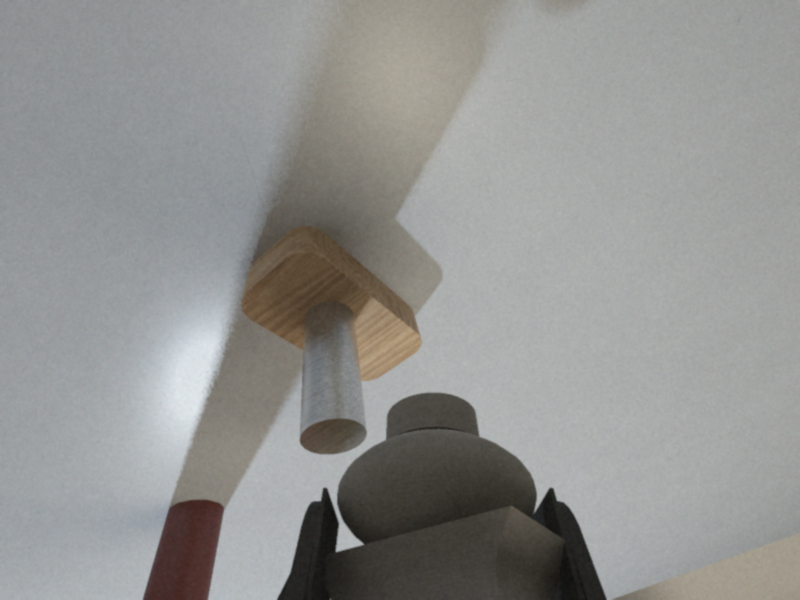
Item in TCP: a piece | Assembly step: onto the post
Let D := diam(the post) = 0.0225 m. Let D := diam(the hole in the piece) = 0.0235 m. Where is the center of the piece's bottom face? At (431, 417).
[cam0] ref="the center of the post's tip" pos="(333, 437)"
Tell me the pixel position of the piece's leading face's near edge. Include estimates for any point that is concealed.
(432, 391)
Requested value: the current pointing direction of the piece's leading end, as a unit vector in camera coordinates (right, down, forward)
[0.00, -0.65, 0.76]
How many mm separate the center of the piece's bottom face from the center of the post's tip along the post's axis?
8 mm
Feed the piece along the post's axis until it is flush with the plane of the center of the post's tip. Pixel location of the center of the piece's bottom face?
(426, 397)
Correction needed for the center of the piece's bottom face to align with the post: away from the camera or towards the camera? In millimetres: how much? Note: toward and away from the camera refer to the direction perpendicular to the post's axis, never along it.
away, 14 mm
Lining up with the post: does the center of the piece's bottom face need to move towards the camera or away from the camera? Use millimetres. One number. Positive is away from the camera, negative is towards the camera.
14
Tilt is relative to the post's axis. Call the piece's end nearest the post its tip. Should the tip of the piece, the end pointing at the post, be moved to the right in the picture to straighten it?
No
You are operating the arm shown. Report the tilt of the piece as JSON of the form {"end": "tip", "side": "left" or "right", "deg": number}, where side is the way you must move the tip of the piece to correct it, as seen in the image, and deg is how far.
{"end": "tip", "side": "left", "deg": 10}
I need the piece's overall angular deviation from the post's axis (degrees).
10 degrees
